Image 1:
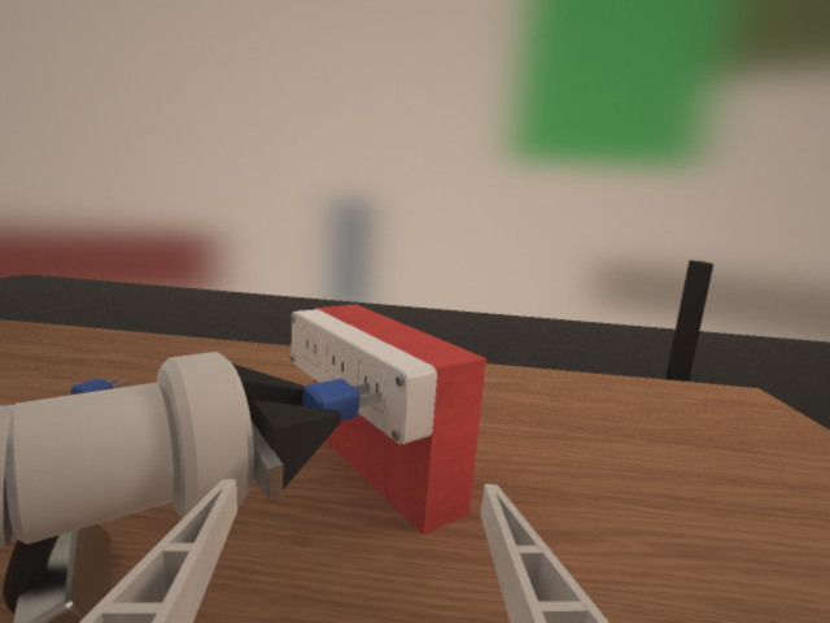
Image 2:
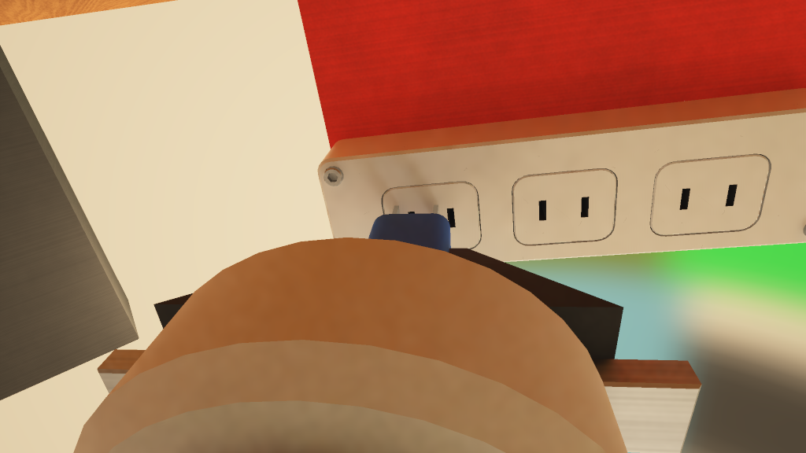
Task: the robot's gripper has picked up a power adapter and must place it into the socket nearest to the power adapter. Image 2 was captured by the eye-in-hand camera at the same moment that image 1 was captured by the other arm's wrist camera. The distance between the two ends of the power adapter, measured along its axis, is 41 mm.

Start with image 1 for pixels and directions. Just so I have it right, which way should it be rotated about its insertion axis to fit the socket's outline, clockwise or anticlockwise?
Anticlockwise
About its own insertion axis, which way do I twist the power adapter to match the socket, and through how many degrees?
Counterclockwise, through 4.1 degrees.
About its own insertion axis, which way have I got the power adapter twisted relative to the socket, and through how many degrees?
Clockwise, through 4.1 degrees.
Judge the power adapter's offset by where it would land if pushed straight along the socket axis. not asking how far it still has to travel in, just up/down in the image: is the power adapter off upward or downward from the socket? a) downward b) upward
a
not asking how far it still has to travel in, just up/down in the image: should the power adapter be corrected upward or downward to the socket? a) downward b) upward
b
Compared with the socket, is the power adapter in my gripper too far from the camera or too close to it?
It's too close to the camera.
